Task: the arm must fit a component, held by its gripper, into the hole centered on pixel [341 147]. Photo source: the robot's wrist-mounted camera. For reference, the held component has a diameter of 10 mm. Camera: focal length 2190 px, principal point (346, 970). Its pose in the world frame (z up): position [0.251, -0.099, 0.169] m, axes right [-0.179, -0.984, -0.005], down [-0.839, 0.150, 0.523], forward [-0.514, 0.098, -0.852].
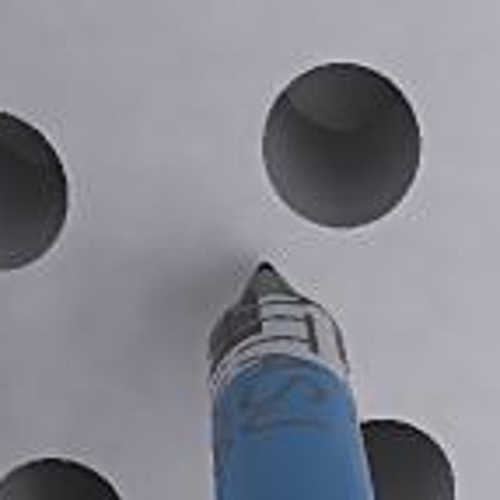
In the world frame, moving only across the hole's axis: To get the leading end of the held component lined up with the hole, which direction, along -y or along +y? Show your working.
Move right ≈ 6.0 mm, along [-0.18, -0.98, 0.00]
Move toward the bottom of the picture ≈ -8.6 mm, along [-0.98, 0.18, 0.00]
y: 6.0 × -0.98 + -8.6 × 0.18 = -7.4 mm
=> -y

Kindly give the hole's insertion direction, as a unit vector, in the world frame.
[0.00, 0.00, -1.00]

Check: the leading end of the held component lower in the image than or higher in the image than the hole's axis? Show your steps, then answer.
Leading end at (264, 267), hole at (341, 147)
Gap along the axis ≈ 2.0 mm
Pushed straight in, it lands at (265, 261)
Its miss has a component of 114.5 px toward the bottom of the picture
Scale that way ≈ 13.24 px/mm
Offset = 114.5 / 13.24 = 8.6 mm
=> Lower

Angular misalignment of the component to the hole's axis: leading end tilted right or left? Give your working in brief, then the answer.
Leading end at (264, 267)
30 mm back along its center line: (284, 426)
If it were straight, that would be at (247, 380)
The difference has a component of 35.9 px right
At about 14.88 px/mm, that's 35.9 / 14.88 = 2.4 mm
Its rear end leans asin(2.4 / 30) = 5° that way, so its leading end points left
=> Left

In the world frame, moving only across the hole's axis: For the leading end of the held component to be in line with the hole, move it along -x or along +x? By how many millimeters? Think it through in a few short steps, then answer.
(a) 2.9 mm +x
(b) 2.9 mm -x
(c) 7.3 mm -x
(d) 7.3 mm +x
Move right ≈ 6.0 mm, along [-0.18, -0.98, 0.00]
Move toward the bottom of the picture ≈ -8.6 mm, along [-0.98, 0.18, 0.00]
x: 6.0 × -0.18 + -8.6 × -0.98 = 7.3 mm
=> d

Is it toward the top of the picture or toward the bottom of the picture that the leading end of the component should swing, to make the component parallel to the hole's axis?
Down

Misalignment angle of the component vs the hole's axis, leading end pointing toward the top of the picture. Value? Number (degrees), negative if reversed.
6

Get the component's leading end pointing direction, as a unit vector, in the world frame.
[0.12, 0.06, -0.99]

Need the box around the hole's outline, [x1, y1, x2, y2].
[262, 62, 420, 228]

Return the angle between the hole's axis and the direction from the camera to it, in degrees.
11 deg

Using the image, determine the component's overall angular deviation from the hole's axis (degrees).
8 deg
